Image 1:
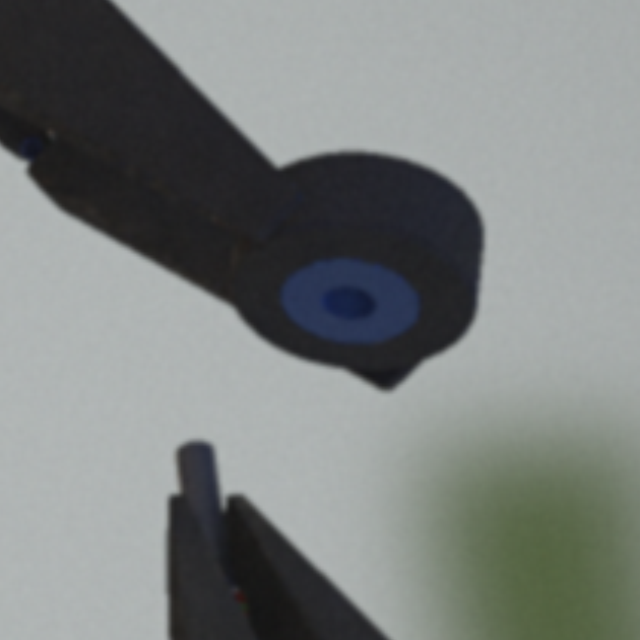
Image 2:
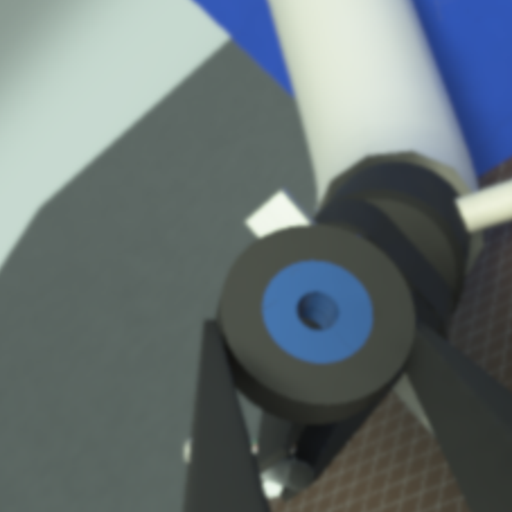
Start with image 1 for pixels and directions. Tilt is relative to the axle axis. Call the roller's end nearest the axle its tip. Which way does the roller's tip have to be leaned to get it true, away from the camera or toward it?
Toward
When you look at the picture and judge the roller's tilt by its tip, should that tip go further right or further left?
The tip should go further right.
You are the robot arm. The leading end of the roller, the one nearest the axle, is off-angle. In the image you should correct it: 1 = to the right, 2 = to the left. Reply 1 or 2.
1
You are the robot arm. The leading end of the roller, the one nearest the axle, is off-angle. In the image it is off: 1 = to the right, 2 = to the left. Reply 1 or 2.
2
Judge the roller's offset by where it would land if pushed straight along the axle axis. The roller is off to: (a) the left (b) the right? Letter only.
b
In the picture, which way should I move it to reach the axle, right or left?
left
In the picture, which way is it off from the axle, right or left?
right
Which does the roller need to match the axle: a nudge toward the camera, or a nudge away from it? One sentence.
It needs a nudge away from the camera.
